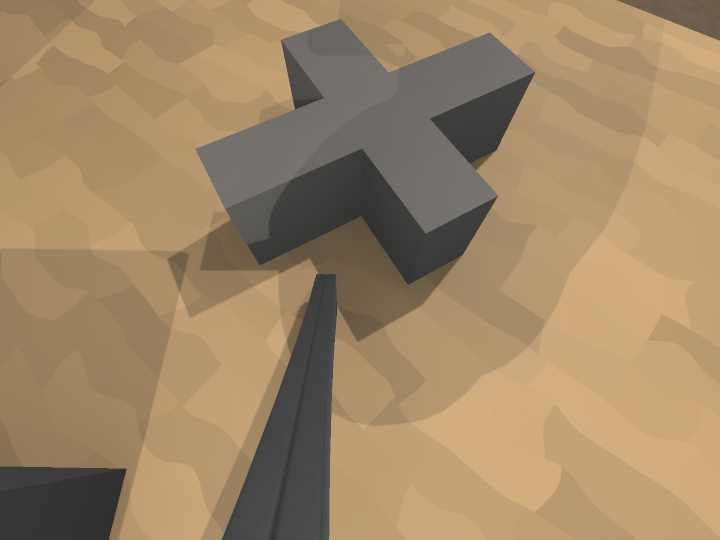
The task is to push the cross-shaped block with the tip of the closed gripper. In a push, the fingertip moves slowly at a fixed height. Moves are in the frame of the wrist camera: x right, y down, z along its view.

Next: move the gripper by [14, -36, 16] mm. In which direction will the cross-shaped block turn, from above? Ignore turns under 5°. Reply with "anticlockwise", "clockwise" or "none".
none

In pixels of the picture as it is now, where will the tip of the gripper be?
[369, 187]

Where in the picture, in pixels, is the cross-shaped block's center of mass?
[373, 149]

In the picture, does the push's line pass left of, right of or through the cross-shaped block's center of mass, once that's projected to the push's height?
Through it

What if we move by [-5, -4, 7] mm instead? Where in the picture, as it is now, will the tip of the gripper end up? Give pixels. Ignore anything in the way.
[313, 276]

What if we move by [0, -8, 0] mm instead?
[327, 267]
